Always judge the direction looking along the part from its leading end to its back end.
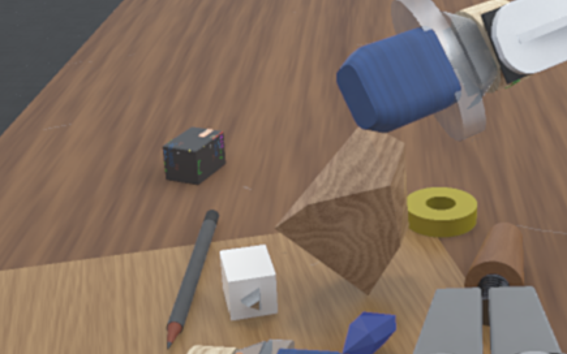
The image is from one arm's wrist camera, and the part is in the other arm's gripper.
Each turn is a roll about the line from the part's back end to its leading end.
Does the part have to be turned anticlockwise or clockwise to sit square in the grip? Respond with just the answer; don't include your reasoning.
clockwise
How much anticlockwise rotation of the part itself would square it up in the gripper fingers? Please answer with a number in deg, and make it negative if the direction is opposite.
-8
